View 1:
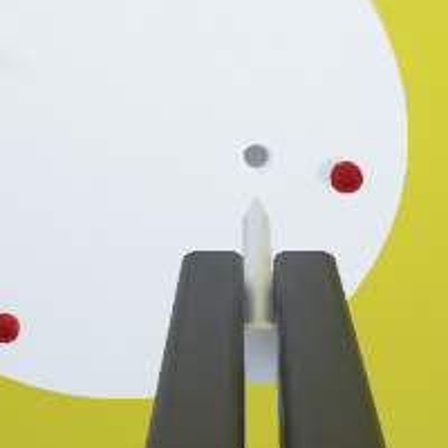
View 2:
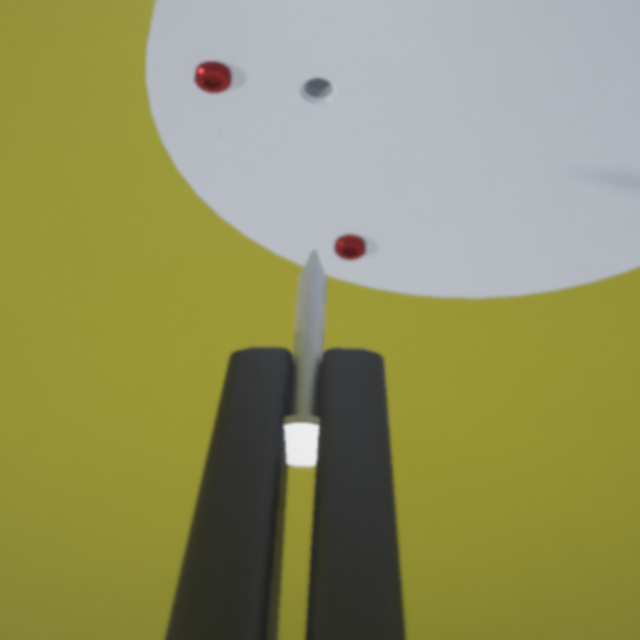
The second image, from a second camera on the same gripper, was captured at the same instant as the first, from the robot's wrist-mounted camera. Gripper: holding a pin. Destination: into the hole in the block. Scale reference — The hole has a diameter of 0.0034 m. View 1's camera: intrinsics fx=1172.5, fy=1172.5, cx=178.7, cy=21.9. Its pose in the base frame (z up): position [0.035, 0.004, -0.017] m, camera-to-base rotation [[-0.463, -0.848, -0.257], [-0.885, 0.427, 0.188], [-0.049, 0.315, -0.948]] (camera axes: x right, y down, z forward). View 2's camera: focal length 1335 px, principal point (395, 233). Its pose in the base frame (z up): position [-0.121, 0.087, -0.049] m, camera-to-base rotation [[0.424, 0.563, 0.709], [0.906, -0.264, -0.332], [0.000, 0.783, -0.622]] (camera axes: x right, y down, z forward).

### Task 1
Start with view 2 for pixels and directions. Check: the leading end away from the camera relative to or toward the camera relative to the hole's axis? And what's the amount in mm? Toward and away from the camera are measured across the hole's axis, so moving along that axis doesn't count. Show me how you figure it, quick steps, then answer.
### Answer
View 2: leading end at (314, 250), hole at (318, 91)
View 1: leading end at (255, 198), hole at (255, 158)
Let g be the gap along the axis, d the offset away from view 2's camera, and s the offset to the right in view 2
s ≈ 0.4 mm
In view 2 it looks 17.2 mm out along the axis: 0.71 g + 0.7 d = 17.2
In view 1 it looks 4.5 mm out along the axis: 0.42 g - 0.9 d - 0.07 s = 4.5
Solving: g = 20.0 mm, d = 4.3 mm
=> away, 4.3 mm
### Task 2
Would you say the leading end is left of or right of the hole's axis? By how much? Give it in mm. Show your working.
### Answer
Leading end at (314, 250), hole at (318, 91)
Gap along the axis ≈ 20.0 mm
Pushed straight in, it lands at (320, 116)
Its miss has a component of 3.6 px right
Scale that way ≈ 8.56 px/mm
Offset = 3.6 / 8.56 = 0.4 mm
=> right, 0.4 mm
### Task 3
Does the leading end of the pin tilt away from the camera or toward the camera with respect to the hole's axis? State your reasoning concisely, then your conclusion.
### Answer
If it were straight, the pin would be seen about 52° from end-on
It's seen about 45° from end-on
Its rear end leans 52 - 45 = 7° toward the camera, so its leading end points away from the camera
=> away
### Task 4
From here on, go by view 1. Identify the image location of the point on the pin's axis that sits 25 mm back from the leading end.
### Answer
(260, 347)
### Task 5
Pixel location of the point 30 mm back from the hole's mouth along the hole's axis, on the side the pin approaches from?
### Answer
(258, 276)
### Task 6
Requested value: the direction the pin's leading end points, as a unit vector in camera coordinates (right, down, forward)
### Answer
[0.04, -0.43, 0.90]
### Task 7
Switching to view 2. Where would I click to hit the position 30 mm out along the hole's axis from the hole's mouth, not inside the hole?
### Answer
(307, 302)
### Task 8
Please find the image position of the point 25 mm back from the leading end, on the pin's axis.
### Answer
(302, 434)
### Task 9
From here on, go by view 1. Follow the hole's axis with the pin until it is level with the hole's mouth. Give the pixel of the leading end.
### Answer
(254, 128)
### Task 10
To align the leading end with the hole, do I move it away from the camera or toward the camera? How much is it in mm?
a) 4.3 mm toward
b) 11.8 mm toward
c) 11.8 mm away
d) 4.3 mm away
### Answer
d
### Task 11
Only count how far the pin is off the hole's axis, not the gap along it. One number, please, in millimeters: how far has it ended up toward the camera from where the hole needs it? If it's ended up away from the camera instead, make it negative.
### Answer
+4.3 mm
